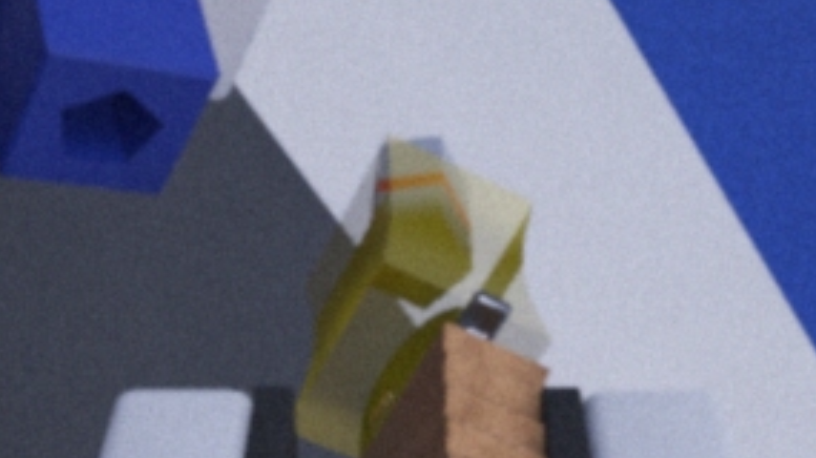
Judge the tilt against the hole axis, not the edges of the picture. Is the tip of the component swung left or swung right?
It's swung right.

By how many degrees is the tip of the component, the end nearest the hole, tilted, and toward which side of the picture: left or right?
11° to the right

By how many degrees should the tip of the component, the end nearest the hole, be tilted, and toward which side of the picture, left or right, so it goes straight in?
11° to the left

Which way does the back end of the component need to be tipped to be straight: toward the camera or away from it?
The back end needs to be tipped away from the camera.

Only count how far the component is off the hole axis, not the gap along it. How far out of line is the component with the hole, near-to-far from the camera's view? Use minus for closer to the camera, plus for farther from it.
+7.3 mm

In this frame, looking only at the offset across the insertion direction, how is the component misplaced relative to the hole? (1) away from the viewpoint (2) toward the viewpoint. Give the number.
1

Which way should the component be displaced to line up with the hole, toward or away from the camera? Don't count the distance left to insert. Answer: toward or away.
toward

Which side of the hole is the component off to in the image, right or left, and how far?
Right, 25.8 mm

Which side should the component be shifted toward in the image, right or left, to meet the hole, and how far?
Left, 25.8 mm
